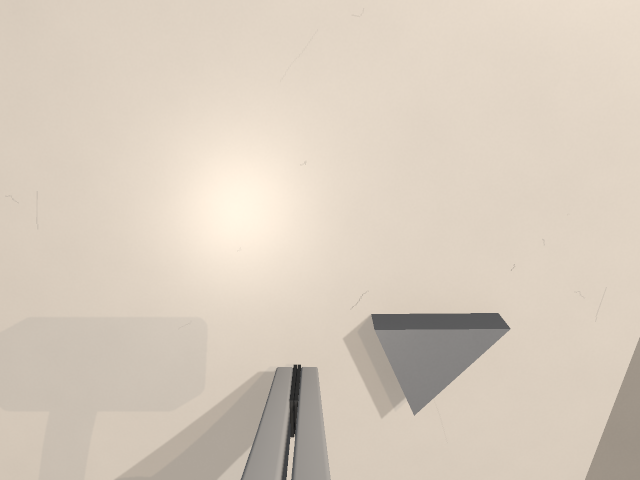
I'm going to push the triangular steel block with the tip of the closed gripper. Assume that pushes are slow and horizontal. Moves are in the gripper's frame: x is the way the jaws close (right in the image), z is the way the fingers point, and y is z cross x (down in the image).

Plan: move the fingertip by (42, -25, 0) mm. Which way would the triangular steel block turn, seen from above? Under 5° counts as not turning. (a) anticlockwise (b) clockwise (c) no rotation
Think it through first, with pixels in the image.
The push goes from (297, 380) to (424, 313).
In the image, it goes mostly right.
The center of mass is at (429, 350).
The push's line passes above the center of mass.
Pushing right, above the center of mass, turns it clockwise.
Answer: b
